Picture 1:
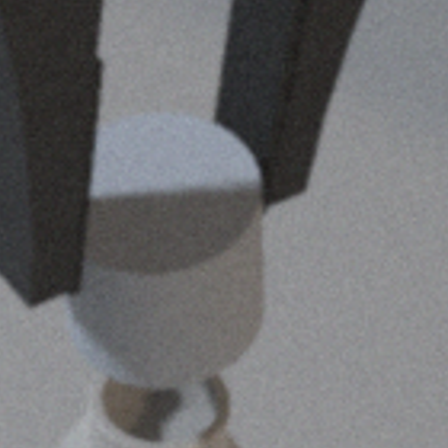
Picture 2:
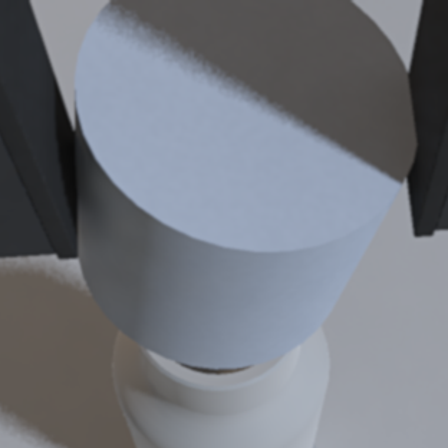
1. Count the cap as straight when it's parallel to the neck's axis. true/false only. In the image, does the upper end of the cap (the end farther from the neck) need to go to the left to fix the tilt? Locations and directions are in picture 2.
true
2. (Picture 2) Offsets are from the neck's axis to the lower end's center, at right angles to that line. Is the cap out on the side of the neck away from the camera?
No
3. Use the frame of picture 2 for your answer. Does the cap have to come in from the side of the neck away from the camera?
No
